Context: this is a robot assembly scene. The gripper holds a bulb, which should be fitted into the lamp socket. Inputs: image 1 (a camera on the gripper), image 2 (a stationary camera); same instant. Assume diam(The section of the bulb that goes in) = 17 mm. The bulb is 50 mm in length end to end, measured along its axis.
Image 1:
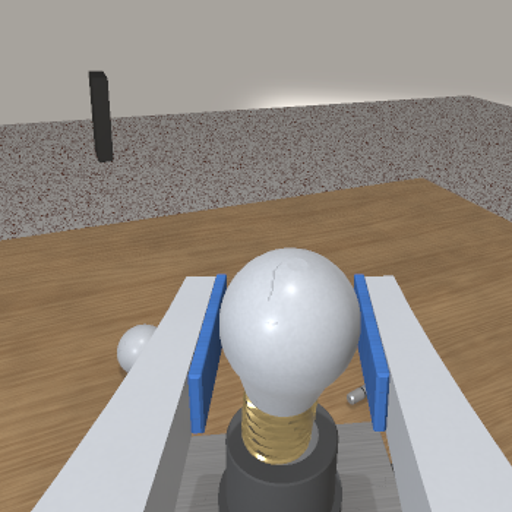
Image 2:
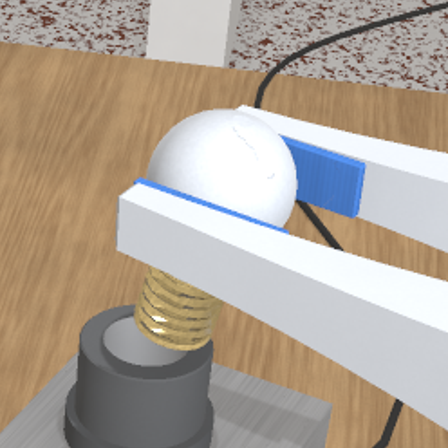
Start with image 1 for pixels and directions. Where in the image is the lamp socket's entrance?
(282, 433)
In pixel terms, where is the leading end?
(276, 431)
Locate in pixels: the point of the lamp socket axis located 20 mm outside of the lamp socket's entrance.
(284, 367)
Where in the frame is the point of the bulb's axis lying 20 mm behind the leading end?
(283, 372)
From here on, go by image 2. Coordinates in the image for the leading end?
(171, 326)
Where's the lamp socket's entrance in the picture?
(146, 340)
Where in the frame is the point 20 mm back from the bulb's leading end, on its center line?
(198, 248)
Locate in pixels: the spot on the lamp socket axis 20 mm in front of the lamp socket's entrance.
(154, 260)
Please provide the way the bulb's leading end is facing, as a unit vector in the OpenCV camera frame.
[-0.20, 0.77, 0.60]
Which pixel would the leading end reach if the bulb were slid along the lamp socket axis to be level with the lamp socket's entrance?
(168, 355)
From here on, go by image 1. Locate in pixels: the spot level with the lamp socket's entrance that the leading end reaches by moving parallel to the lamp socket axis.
(275, 455)
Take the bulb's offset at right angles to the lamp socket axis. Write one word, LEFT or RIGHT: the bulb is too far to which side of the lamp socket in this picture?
LEFT
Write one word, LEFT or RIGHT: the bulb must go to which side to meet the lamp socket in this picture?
RIGHT
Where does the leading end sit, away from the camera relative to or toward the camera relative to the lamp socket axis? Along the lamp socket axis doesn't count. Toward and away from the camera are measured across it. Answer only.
Toward
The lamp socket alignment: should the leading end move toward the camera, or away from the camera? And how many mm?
Away, 6 mm
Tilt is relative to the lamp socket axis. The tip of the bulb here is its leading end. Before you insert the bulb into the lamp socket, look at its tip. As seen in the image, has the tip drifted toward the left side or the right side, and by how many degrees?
The left side, 4 degrees
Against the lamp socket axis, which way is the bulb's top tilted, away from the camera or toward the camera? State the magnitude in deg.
Toward, 10 deg
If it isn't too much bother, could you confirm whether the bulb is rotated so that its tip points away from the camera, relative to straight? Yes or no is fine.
Yes
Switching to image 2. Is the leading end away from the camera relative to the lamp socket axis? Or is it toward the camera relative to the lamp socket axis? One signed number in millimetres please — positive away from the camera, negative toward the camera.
-4
